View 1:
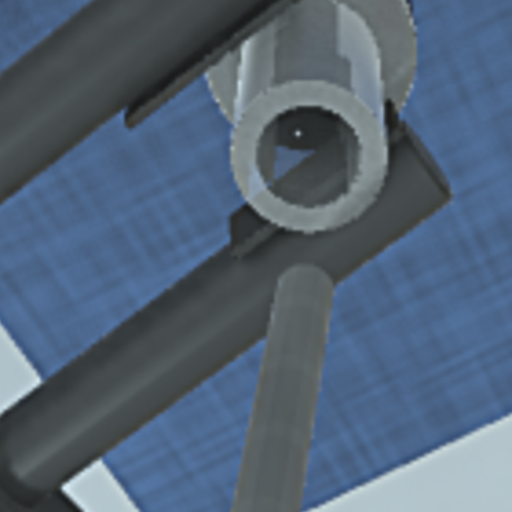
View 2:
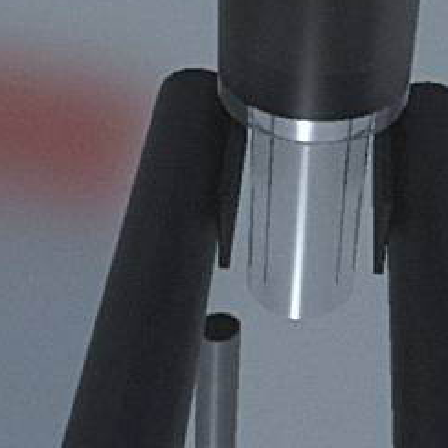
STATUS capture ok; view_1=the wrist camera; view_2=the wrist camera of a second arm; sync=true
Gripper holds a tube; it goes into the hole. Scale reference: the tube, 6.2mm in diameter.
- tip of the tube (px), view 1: [305, 290]
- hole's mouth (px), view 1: [309, 157]
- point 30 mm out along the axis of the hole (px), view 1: [307, 270]
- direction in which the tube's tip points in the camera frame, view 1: [0.04, -0.60, 0.80]
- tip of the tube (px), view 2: [219, 326]
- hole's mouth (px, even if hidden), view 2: [301, 277]
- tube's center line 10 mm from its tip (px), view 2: [217, 380]
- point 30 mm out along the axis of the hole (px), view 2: [292, 412]
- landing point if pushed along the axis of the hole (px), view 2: [219, 320]
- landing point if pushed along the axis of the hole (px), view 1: [305, 285]
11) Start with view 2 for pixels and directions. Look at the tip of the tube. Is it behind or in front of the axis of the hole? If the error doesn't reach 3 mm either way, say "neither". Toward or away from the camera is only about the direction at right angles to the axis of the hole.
in front
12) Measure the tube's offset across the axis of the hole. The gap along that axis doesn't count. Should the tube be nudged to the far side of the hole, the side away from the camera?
Yes
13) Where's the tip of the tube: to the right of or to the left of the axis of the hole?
left
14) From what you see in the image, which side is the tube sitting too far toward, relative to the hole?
The left
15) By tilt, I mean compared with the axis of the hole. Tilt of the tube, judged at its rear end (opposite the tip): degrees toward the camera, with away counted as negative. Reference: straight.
6°
